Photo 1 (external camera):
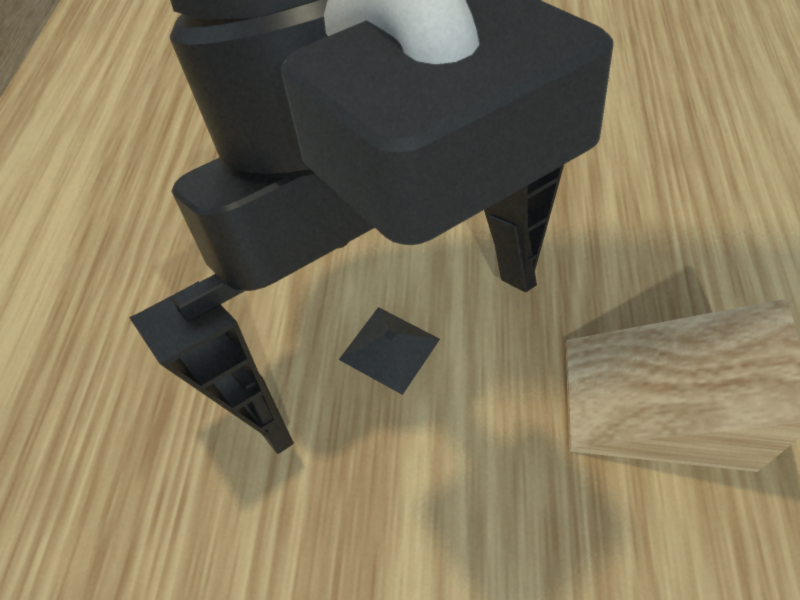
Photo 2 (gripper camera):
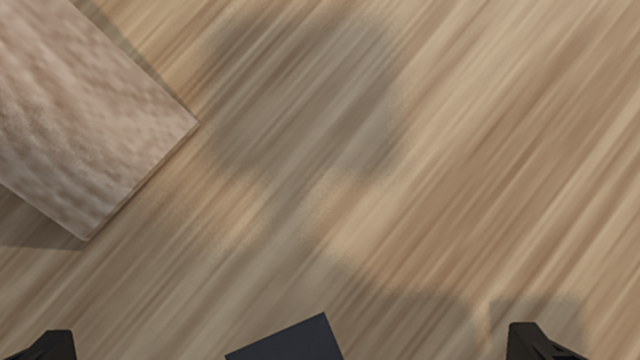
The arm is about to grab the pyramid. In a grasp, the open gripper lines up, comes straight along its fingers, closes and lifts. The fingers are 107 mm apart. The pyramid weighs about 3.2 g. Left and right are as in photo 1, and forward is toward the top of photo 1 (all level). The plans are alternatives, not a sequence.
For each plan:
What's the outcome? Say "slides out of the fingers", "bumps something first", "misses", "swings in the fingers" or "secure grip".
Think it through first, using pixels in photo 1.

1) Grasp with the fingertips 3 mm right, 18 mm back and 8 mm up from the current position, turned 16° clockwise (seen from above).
Open fingertips: [268, 439] and [549, 342]
Their height above the table: 18 mm
Way in: clear.
Between the pads: nothing. They close 17 mm to the side of it.
Answer: misses

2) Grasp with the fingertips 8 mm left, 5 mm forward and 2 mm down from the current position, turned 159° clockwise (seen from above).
Open fingertips: [304, 459] and [455, 254]
Their height above the table: 8 mm
Way in: clear.
The fingers overlap it by 3 mm from their tips.
They meet a corner or a slope.
That's too steep for friction to hold.
Answer: slides out of the fingers
